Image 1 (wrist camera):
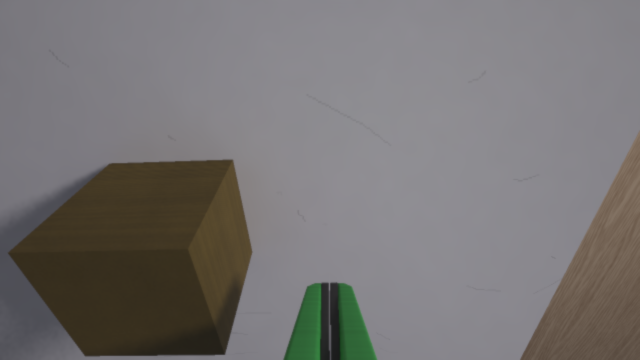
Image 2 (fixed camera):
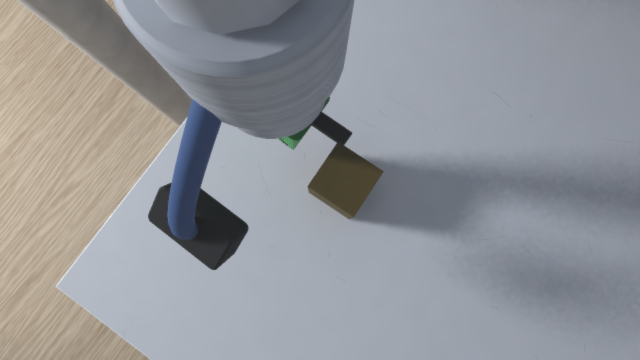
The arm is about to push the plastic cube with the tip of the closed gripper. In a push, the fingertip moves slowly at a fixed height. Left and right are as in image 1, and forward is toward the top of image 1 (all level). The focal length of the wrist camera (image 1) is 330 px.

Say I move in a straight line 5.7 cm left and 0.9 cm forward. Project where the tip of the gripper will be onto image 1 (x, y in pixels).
(135, 266)

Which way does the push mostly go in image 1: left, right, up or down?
left

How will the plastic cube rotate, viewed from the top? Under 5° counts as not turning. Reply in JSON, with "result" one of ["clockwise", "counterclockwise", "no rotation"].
{"result": "counterclockwise"}

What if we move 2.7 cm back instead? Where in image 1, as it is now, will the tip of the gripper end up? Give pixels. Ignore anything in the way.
(328, 342)

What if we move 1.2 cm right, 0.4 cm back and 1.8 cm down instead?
(361, 256)
